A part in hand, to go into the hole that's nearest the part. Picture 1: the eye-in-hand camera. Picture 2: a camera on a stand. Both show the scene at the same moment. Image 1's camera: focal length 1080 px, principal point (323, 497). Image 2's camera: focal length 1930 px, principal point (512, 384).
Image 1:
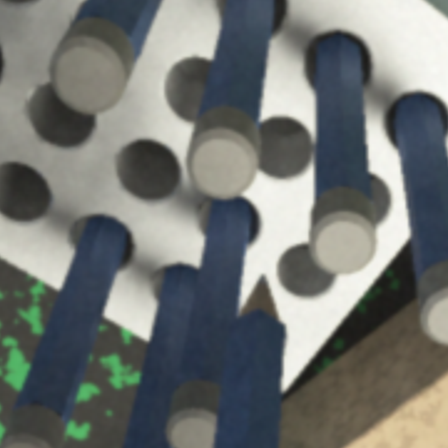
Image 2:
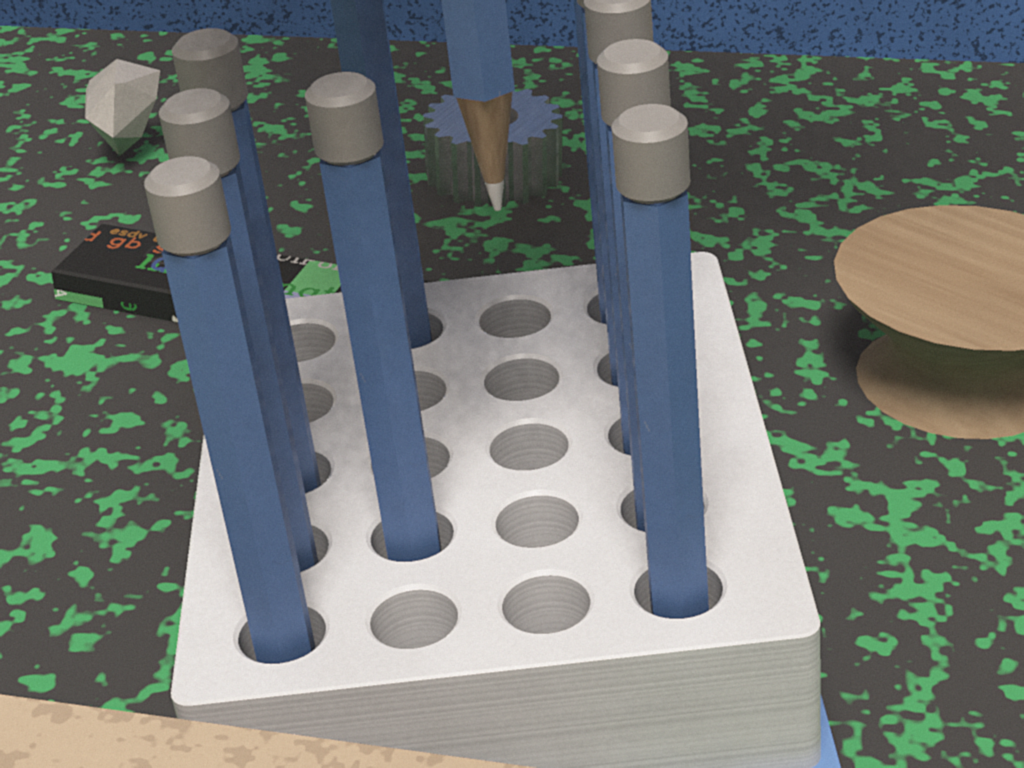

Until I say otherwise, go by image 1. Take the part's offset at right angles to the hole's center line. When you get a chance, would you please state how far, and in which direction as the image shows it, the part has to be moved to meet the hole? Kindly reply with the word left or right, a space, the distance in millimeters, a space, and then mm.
right 1.2 mm
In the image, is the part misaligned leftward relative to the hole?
Yes
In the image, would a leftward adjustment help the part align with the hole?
No
